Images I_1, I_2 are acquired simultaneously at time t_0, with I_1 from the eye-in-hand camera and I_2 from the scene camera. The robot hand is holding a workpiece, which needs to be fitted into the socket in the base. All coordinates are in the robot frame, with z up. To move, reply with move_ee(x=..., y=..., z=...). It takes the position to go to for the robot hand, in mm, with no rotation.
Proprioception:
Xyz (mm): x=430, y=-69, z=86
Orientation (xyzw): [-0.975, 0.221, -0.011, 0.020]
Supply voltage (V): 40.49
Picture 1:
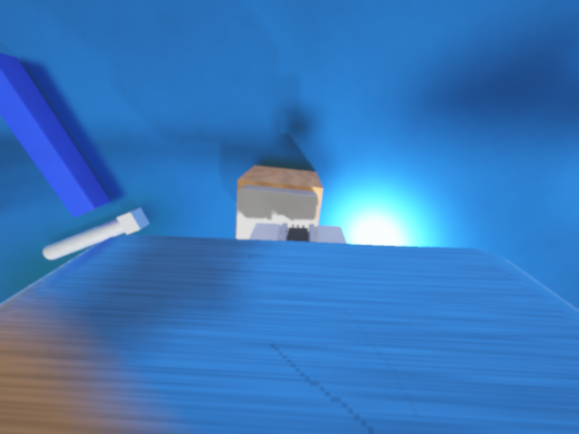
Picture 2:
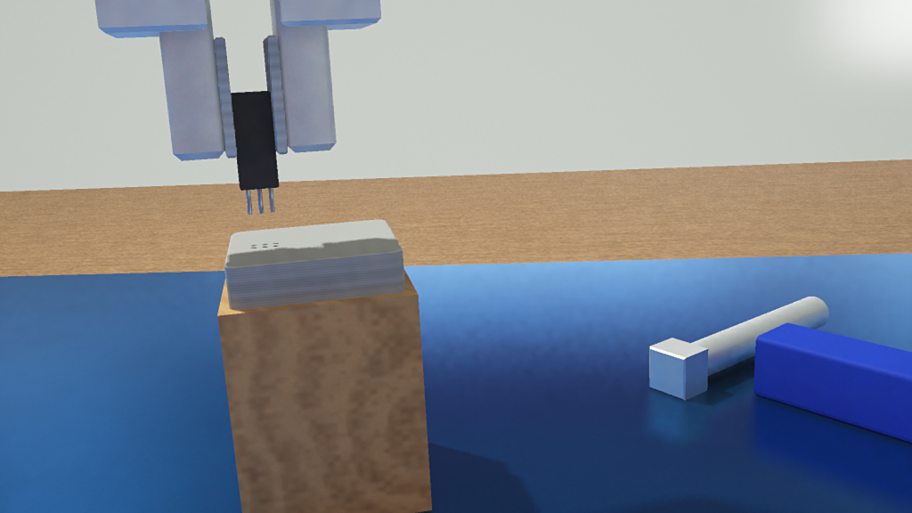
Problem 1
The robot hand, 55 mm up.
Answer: move_ee(x=430, y=-69, z=141)
